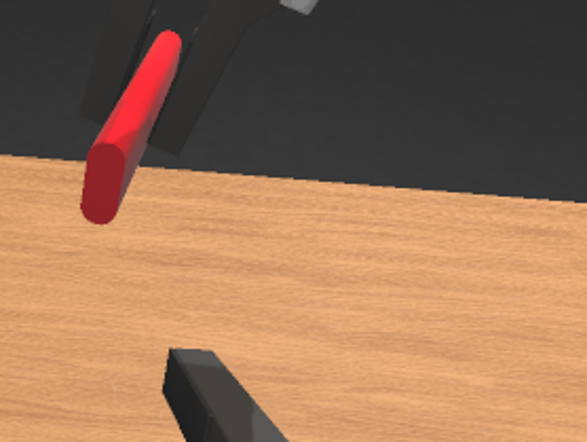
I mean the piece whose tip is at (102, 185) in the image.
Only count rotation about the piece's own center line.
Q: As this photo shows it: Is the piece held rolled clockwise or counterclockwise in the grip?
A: counterclockwise
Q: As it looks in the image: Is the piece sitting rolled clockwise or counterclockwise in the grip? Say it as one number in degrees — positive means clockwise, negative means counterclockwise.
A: -12
